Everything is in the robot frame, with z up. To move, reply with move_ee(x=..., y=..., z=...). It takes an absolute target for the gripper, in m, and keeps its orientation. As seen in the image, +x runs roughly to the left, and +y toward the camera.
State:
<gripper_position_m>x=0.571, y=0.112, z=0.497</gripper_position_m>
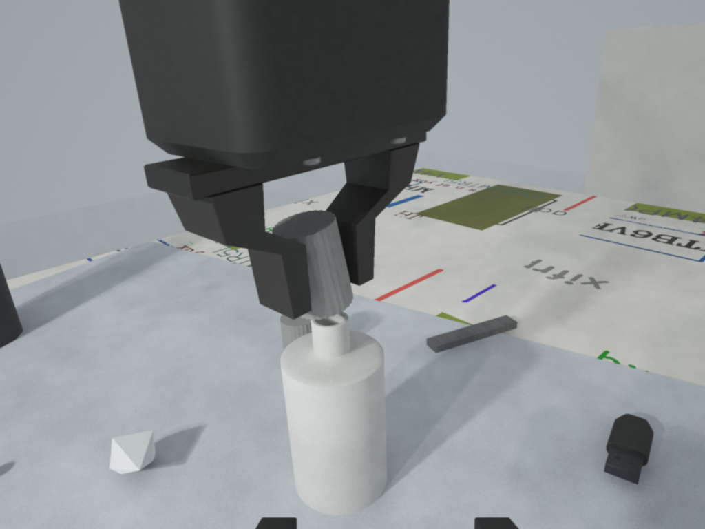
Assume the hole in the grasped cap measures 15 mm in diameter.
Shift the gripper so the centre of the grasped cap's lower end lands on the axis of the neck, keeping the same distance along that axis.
move_ee(x=0.570, y=0.108, z=0.497)
